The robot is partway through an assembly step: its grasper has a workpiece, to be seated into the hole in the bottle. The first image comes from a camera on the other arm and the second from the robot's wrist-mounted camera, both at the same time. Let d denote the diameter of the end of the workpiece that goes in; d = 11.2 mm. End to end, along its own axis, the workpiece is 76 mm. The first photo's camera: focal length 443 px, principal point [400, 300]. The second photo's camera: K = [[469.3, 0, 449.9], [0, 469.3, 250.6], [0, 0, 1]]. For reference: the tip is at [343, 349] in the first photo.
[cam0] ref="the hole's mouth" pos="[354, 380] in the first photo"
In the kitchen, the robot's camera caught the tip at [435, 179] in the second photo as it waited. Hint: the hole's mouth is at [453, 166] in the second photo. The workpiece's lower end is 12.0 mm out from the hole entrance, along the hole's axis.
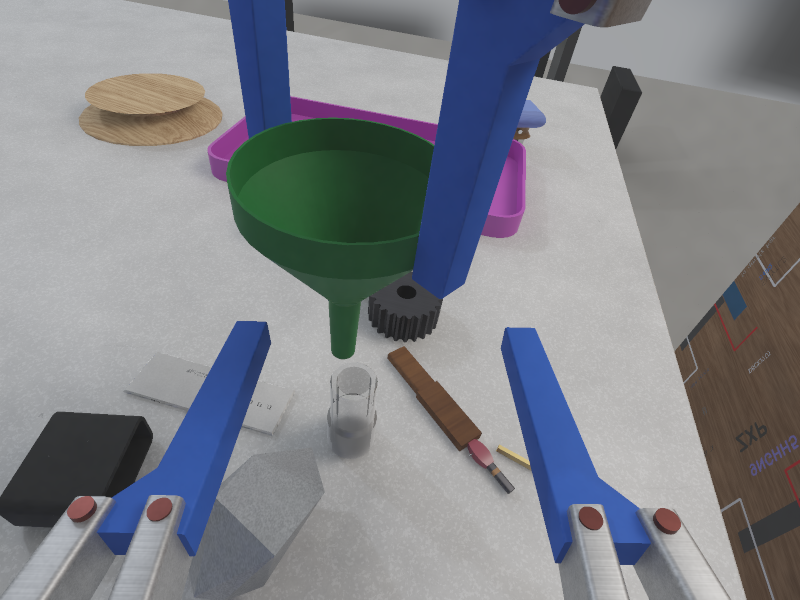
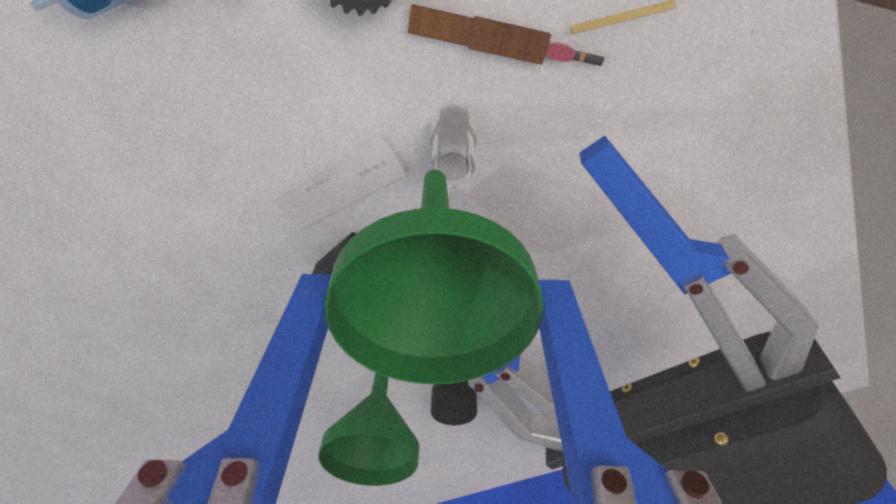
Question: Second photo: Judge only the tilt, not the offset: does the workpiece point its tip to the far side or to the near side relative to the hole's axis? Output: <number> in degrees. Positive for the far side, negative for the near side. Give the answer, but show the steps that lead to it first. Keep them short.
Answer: Tip at [435, 179]
50 mm back along its center line: [434, 259]
If it were straight, that would be at [429, 256]
The difference has a component of 2.7 px to the far side
At about 2.5 px/mm, that's 2.7 / 2.5 = 1.1 mm
Its tail end leans asin(1.1 / 50) = 1° that way, so its tip points to the near side
Answer: -1
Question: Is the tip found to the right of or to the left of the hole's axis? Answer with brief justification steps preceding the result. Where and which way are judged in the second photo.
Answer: Tip at [435, 179], hole at [453, 166]
Gap along the axis ≈ 12.0 mm
Pushed straight in, it lands at [436, 165]
Its miss has a component of 17.2 px left
Scale that way ≈ 2.38 px/mm
Offset = 17.2 / 2.38 = 7.2 mm
Answer: left
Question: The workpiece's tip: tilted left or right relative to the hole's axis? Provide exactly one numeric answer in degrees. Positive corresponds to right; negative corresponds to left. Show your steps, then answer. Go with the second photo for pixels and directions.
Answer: Tip at [435, 179]
50 mm back along its center line: [434, 259]
If it were straight, that would be at [429, 256]
The difference has a component of 5.4 px right
At about 3.17 px/mm, that's 5.4 / 3.17 = 1.7 mm
Its tail end leans asin(1.7 / 50) = 2° that way, so its tip points left
Answer: -2
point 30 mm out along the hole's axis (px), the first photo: [357, 329]
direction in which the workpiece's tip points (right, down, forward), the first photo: [-0.11, 0.69, 0.72]
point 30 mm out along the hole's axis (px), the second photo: [452, 204]
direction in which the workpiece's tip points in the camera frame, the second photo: [-0.02, -0.62, 0.78]
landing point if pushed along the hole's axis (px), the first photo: [342, 369]
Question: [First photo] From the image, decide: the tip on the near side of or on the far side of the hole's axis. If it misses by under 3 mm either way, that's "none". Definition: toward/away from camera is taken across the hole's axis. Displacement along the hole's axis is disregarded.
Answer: far side
